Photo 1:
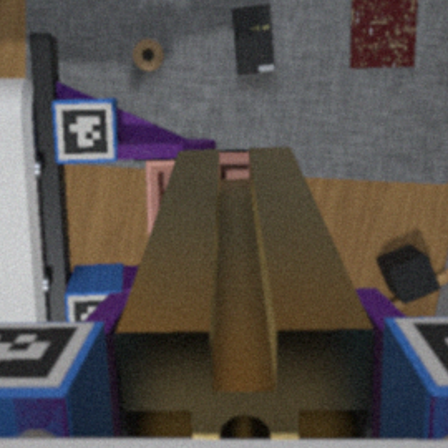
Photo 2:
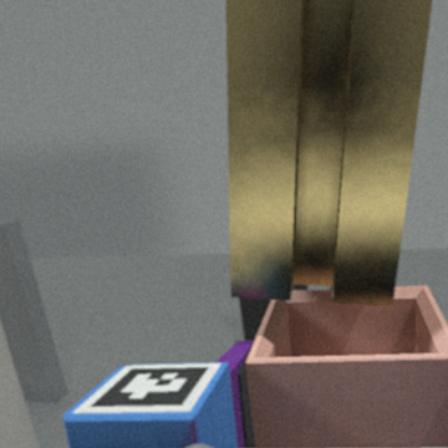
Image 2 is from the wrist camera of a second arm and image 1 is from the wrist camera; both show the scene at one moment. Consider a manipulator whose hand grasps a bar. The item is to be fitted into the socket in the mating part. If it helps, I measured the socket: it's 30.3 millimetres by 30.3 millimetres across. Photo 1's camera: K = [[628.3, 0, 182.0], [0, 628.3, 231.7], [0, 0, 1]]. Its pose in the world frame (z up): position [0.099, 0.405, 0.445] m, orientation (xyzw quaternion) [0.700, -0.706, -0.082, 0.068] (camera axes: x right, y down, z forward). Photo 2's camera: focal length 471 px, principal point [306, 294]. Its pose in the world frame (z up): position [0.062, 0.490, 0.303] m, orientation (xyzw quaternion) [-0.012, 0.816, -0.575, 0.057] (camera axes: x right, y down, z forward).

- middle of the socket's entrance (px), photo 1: [210, 223]
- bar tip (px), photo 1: [235, 202]
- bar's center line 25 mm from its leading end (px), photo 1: [236, 232]
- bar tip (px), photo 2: [314, 273]
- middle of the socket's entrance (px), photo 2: [351, 317]
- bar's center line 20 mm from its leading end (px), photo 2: [319, 179]
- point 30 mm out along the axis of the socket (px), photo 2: [345, 165]
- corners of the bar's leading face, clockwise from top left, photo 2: [254, 248], [377, 256], [392, 306], [230, 297]
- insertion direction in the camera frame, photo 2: [0.07, 0.94, 0.33]
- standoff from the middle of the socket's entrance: 7.5 mm
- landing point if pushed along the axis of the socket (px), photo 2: [316, 306]
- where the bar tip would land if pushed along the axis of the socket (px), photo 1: [233, 197]
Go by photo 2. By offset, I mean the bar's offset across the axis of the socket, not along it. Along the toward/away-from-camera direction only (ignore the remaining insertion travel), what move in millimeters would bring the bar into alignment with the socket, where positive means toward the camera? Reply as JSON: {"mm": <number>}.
{"mm": 7.0}
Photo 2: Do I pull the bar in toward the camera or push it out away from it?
Pull it in toward the camera, 7.0 mm.
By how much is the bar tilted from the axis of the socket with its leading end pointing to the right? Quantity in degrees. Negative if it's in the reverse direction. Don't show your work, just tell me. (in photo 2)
-7
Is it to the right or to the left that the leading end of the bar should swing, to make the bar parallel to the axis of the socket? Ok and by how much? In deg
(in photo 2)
right, 7°
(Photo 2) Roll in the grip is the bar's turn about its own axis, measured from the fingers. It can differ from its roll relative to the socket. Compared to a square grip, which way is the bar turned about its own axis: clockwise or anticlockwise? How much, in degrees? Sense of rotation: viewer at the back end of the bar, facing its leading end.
0°
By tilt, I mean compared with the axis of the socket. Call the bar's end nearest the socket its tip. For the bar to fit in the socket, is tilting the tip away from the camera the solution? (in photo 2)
No
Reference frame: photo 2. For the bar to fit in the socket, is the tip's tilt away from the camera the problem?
Yes
